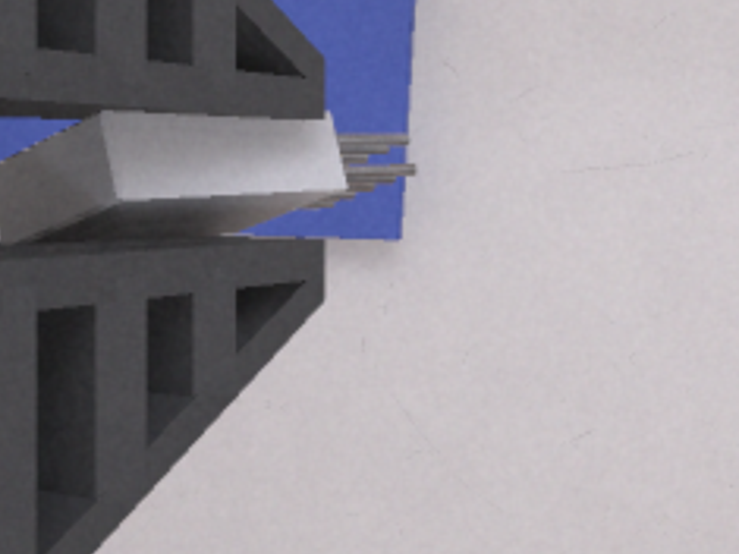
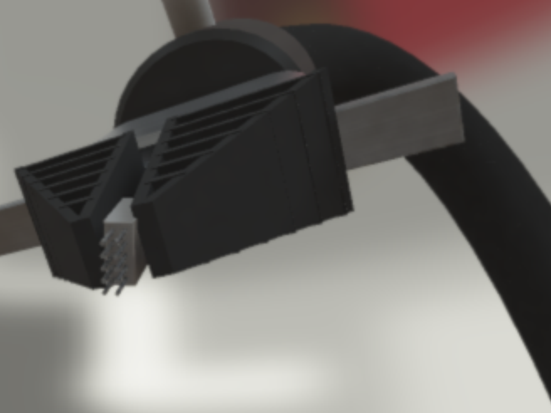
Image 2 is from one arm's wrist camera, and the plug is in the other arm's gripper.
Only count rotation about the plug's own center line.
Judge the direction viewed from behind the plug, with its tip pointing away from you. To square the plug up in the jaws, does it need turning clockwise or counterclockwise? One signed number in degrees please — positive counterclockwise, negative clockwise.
-15.7

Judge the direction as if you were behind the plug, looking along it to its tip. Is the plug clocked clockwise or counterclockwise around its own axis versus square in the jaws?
Counterclockwise

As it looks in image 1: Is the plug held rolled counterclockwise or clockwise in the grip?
Counterclockwise

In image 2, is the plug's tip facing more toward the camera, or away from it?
Toward
